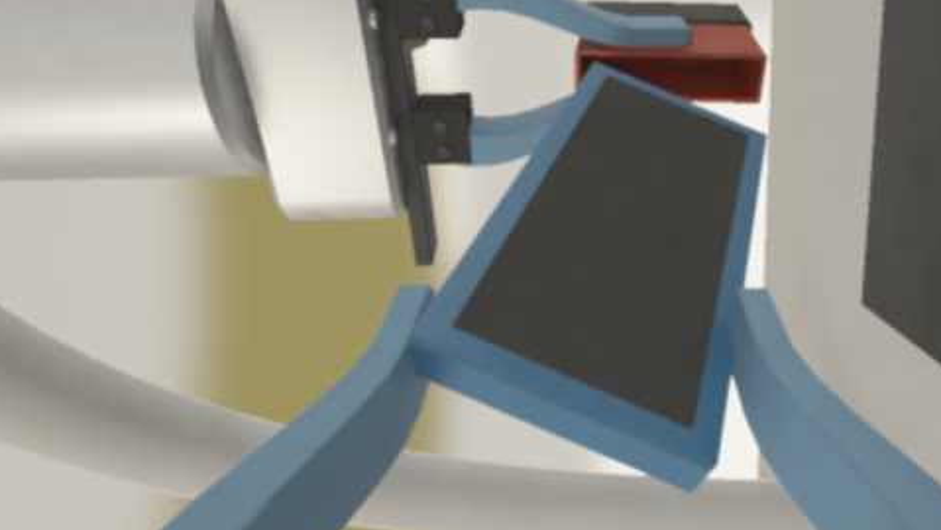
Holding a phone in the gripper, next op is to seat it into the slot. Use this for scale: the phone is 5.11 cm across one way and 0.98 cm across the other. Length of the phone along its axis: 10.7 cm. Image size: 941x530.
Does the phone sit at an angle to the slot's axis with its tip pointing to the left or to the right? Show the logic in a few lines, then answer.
Tip at [674, 111]
50 mm back along its center line: [634, 213]
If it were straight, that would be at [688, 191]
The difference has a component of 56.8 px to the left
At about 4.63 px/mm, that's 56.8 / 4.63 = 12.3 mm
Its back end leans asin(12.3 / 50) = 14° that way, so its tip points to the right
So: Right
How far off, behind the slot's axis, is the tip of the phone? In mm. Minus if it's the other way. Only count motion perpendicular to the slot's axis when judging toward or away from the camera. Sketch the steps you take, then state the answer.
Tip at [674, 111], slot at [668, 77]
Gap along the axis ≈ 16.8 mm
Pushed straight in, it lands at [671, 92]
Its miss has a component of 15.0 px away from the viewer
Scale that way ≈ 3.28 px/mm
Offset = 15.0 / 3.28 = 4.6 mm
So: 4.6
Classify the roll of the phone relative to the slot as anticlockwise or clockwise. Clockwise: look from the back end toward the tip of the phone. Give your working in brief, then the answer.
Across its tip, its midline runs from [593, 77] to [756, 145]
Matched to the slot, that would run from [589, 101] to [764, 122]
So it's rolled about 18° clockwise
So: Clockwise
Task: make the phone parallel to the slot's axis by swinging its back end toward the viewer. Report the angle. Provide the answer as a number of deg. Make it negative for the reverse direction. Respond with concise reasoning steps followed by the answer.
Tip at [674, 111]
50 mm back along its center line: [634, 213]
If it were straight, that would be at [688, 191]
The difference has a component of 14.9 px away from the viewer
At about 4.08 px/mm, that's 14.9 / 4.08 = 3.7 mm
Its back end leans asin(3.7 / 50) = 4° that way, so its tip points toward the viewer
So: 4
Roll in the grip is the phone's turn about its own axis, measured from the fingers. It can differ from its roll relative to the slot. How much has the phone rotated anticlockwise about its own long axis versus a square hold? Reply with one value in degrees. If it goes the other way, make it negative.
-16
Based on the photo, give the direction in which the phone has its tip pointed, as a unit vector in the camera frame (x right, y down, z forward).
[0.28, -0.62, 0.73]
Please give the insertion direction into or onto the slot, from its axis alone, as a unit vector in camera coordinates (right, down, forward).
[0.06, -0.54, 0.84]
